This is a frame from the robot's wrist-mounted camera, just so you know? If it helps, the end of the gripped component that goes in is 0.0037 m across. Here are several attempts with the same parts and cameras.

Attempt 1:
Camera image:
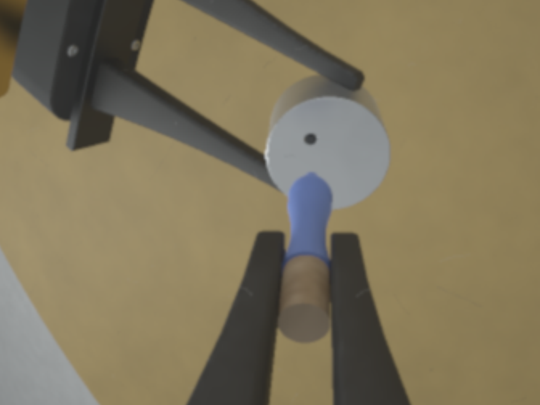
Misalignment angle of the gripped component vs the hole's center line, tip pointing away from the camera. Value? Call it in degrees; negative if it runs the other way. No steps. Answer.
3
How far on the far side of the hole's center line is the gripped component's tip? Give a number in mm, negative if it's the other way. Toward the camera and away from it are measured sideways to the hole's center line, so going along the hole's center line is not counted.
-1.9
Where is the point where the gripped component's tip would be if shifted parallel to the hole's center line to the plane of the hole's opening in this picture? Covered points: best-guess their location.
(310, 133)
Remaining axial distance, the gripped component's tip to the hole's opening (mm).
29.8 mm

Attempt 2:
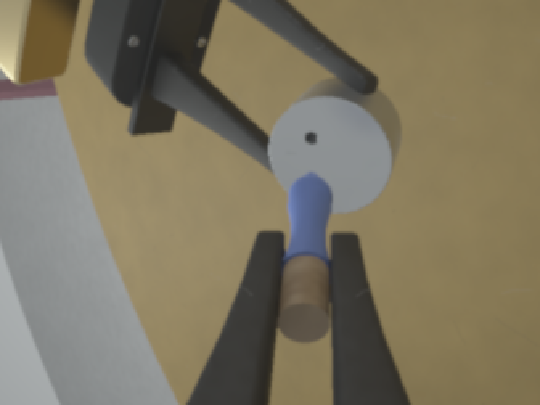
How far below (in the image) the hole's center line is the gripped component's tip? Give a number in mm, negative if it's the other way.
0.0
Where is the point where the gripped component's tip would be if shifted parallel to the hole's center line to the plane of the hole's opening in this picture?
(335, 140)
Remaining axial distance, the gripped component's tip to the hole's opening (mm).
27.9 mm

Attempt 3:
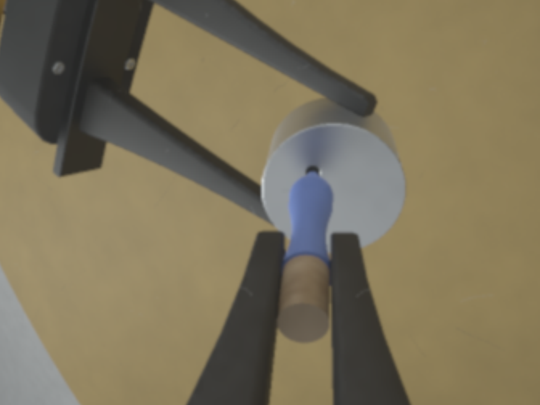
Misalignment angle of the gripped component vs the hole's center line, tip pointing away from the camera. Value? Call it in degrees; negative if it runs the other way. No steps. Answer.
0
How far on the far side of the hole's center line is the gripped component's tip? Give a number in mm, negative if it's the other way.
0.0
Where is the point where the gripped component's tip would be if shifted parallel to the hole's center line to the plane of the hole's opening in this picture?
(313, 172)
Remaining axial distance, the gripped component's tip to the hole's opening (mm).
3.6 mm

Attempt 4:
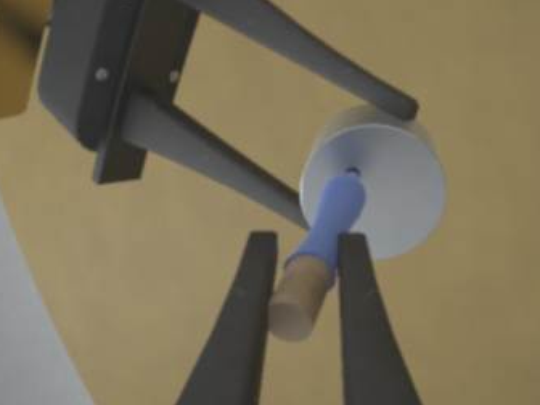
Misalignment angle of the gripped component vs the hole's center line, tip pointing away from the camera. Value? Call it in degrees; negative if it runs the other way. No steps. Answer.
-6
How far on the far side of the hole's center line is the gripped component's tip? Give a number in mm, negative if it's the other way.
0.0
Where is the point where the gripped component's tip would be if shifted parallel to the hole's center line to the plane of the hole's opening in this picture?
(352, 174)
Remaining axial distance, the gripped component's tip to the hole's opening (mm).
2.4 mm

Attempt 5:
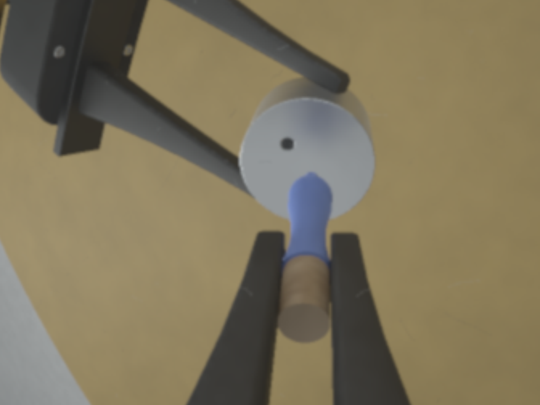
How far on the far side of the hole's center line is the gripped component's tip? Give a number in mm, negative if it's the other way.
1.8
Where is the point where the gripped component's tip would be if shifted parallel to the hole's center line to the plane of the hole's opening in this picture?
(314, 154)
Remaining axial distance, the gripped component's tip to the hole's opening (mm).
16.1 mm
